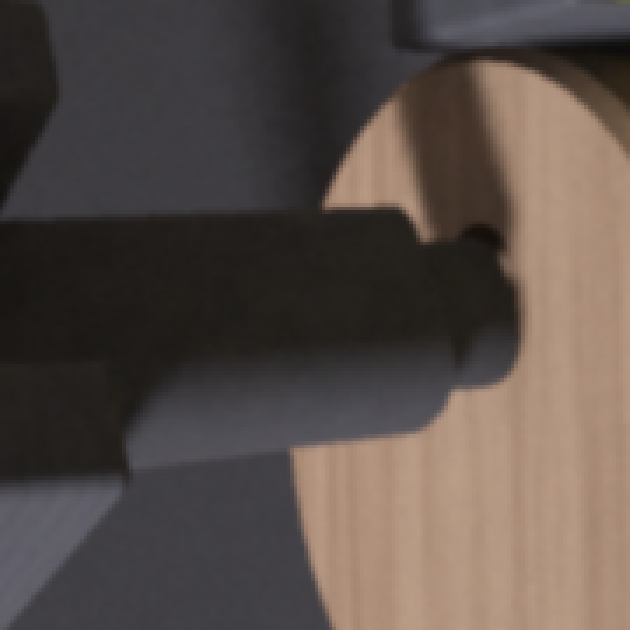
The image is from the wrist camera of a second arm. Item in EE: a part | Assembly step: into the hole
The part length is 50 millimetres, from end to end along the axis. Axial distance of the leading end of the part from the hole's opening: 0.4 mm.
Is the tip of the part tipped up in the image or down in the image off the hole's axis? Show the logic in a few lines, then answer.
Tip at (485, 311)
30 mm back along its center line: (28, 348)
If it were straight, that would be at (35, 320)
The difference has a component of 28.4 px down in the image
At about 18.24 px/mm, that's 28.4 / 18.24 = 1.6 mm
Its rear end leans asin(1.6 / 30) = 3° that way, so its tip points up in the image
Final answer: up

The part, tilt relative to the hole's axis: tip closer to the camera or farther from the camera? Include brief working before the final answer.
If it were straight, the part would be seen about 55° from end-on
It's seen about 58° from end-on
Its rear end leans 58 - 55 = 3° farther from the camera, so its tip points closer to the camera
Final answer: closer

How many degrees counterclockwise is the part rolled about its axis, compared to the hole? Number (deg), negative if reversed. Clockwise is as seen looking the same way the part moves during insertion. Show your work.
Across its tip, its midline runs from (465, 248) to (505, 377)
Matched to the hole, that would run from (481, 240) to (489, 383)
So it's rolled about 25° counterclockwise
Final answer: 25

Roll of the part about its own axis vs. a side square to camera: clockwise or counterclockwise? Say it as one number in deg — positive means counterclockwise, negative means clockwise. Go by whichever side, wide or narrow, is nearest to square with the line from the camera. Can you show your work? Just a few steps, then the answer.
Across its tip, its midline runs from (465, 248) to (505, 377)
Square to the camera, that would run from (479, 240) to (491, 383)
So it's rolled about 23° counterclockwise
Final answer: 23

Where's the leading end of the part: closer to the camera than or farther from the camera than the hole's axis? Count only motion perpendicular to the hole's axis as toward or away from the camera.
closer

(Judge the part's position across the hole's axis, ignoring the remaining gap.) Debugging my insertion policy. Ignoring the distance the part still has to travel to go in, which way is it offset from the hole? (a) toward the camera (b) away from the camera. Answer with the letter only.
a
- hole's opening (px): (479, 303)
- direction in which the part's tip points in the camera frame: [0.85, -0.05, 0.52]
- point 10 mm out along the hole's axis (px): (348, 305)
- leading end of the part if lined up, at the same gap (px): (474, 303)
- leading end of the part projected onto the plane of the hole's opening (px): (490, 311)
